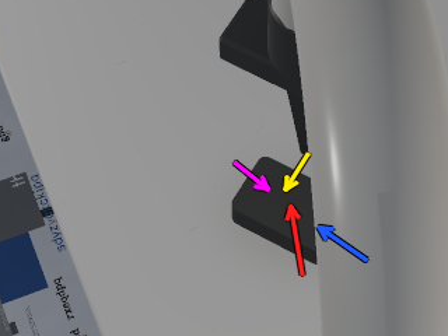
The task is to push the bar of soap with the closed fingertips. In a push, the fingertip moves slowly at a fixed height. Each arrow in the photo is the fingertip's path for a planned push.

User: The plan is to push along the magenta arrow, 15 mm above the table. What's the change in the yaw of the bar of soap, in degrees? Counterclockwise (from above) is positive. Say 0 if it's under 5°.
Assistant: 0
